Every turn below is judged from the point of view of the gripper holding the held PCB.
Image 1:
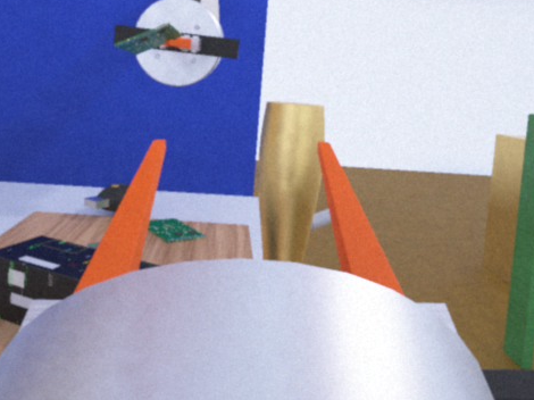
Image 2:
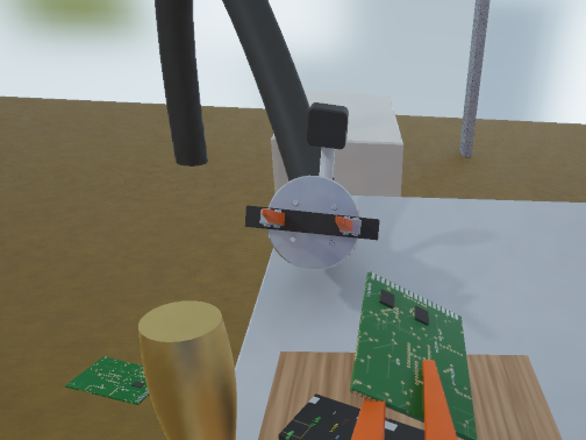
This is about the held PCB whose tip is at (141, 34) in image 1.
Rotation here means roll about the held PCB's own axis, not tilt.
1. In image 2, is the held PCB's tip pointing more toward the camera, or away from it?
Away

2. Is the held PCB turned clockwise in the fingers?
Yes
